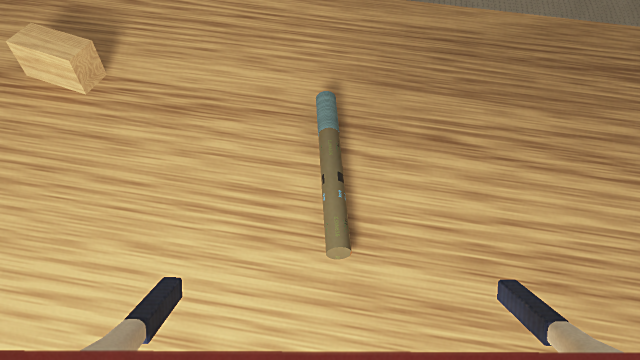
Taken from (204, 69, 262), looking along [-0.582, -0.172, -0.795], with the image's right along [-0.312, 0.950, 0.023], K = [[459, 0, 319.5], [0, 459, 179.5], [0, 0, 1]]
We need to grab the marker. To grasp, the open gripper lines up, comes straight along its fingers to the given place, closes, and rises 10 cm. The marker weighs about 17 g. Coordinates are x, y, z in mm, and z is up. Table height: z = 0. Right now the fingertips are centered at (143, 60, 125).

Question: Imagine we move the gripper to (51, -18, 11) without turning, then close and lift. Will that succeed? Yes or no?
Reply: No
